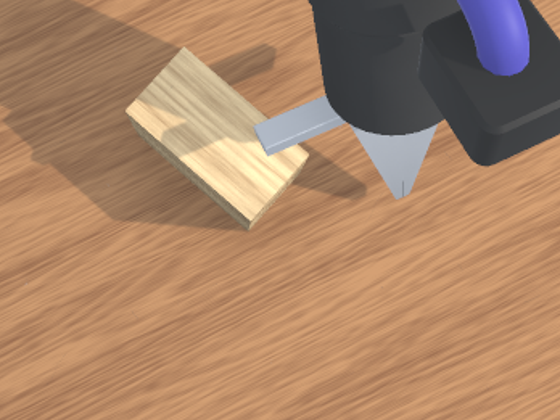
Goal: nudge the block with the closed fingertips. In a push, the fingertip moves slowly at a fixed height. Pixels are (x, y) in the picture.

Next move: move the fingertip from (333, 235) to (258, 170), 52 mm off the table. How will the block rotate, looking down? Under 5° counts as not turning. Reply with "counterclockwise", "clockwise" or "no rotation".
no rotation
